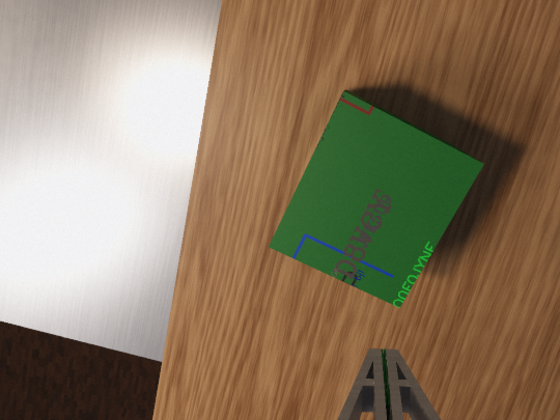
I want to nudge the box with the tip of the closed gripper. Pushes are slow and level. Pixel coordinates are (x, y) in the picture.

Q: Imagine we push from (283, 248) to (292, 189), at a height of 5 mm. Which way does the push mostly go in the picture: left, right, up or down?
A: up

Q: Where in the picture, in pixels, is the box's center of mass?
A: (372, 193)

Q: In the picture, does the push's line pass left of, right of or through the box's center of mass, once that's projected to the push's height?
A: Left of it

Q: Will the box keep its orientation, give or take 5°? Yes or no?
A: No
